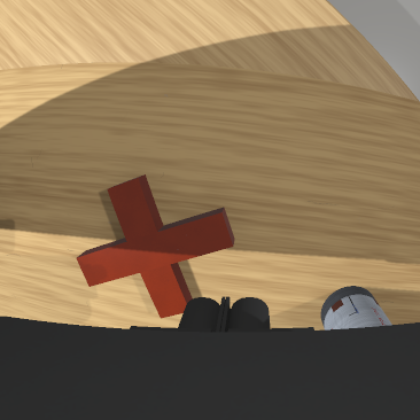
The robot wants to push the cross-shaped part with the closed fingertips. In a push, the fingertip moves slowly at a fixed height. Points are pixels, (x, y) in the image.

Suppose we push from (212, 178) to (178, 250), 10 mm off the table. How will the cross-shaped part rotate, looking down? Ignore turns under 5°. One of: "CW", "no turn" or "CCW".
CW
